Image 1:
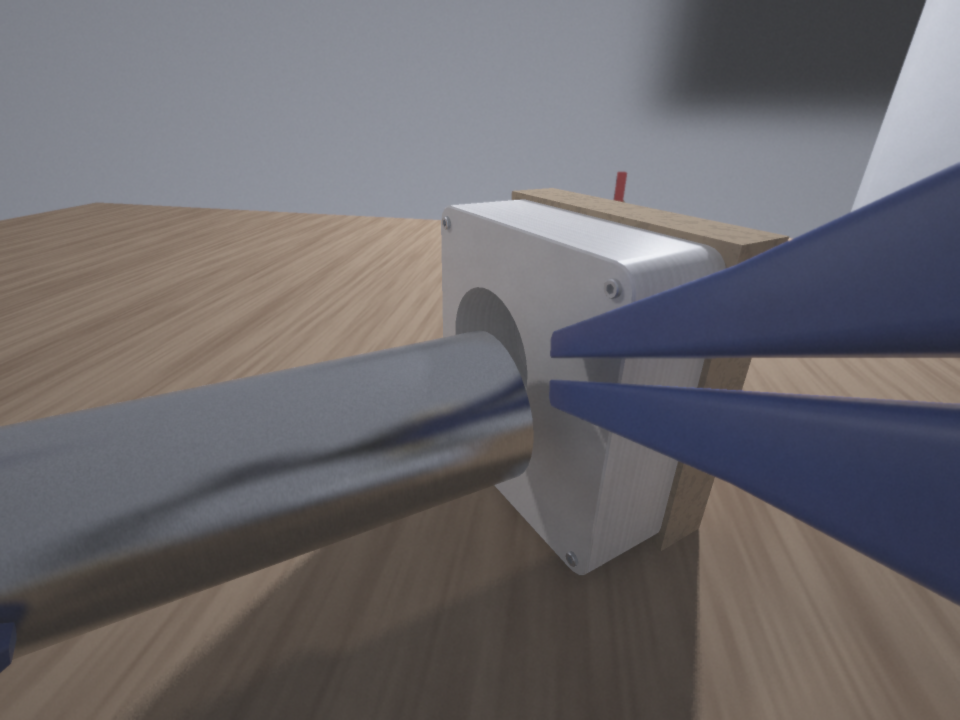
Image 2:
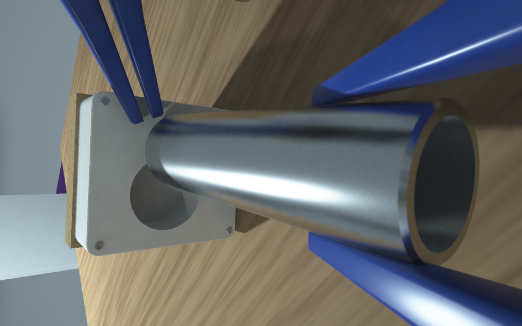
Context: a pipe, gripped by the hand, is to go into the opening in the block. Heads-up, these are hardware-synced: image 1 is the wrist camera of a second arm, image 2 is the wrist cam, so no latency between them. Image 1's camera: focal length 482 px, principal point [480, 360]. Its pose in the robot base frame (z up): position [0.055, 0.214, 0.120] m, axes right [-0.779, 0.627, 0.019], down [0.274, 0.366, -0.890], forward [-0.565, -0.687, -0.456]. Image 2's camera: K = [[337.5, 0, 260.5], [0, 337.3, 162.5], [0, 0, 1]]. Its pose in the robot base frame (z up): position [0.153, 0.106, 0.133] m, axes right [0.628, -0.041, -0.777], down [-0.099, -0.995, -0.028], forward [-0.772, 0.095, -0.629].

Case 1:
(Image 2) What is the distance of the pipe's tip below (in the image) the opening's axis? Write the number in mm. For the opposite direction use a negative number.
-24.9
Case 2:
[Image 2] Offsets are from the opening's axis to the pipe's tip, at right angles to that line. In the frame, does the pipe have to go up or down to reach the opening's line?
It has to go down in the frame.
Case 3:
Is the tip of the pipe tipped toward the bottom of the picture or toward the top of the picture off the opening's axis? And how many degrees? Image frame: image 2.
Up, 3 degrees
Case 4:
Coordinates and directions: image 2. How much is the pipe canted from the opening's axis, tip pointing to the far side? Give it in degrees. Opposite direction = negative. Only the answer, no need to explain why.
0
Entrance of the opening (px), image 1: [487, 354]
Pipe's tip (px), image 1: [491, 404]
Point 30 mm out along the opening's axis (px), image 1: [399, 376]
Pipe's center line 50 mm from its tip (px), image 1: [294, 459]
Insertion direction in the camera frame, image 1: [0.86, -0.22, 0.47]
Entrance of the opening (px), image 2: [167, 193]
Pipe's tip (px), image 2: [180, 150]
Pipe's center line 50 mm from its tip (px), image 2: [231, 157]
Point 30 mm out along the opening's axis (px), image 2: [191, 199]
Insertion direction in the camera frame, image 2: [-0.63, -0.03, 0.78]
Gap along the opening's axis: 14.4 mm
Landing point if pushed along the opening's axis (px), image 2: [169, 150]
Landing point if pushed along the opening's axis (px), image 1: [534, 390]
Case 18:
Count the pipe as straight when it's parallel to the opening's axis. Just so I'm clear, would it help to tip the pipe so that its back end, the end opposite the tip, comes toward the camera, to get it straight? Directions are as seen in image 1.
Yes
